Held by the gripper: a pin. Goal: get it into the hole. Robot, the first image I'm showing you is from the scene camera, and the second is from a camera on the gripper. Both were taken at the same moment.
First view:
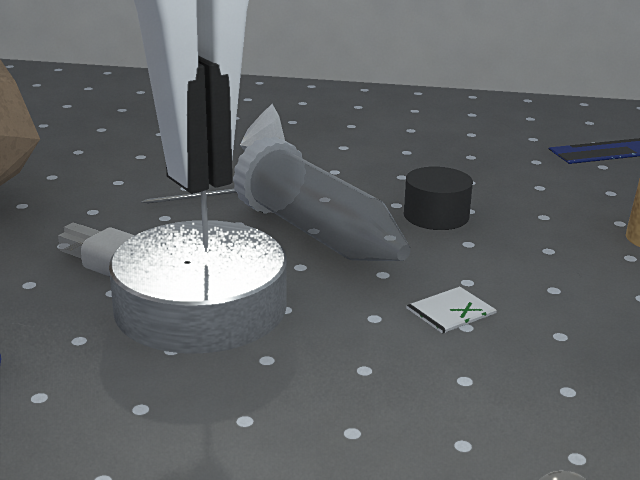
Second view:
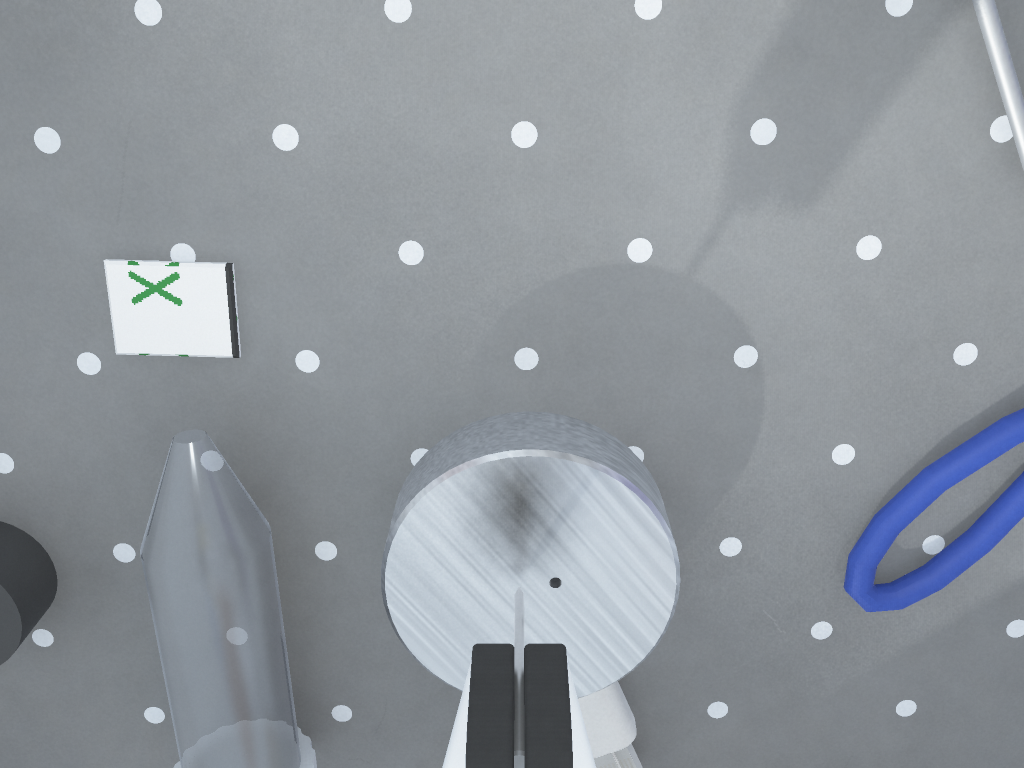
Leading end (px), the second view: (519, 587)
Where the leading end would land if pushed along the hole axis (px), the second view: (519, 581)
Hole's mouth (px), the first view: (187, 262)
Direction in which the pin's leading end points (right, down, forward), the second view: [0.00, -0.37, 0.93]

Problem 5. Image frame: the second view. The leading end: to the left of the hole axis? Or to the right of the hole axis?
Left

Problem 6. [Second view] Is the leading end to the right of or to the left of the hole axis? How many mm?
7 mm left

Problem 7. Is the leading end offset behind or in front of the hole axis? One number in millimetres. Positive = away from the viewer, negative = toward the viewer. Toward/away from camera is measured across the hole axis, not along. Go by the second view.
-1
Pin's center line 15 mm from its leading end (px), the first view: (204, 212)

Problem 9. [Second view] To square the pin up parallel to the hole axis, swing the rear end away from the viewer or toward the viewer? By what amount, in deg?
0 deg
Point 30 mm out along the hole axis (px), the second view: (561, 680)
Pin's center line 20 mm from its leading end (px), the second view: (519, 650)
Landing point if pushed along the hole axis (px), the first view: (206, 257)
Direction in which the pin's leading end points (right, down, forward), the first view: [-0.02, 0.89, 0.46]
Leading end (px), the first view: (206, 252)
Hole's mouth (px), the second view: (555, 582)
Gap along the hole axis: 2 mm
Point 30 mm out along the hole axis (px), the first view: (183, 181)

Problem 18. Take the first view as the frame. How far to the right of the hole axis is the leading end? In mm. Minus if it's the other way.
7
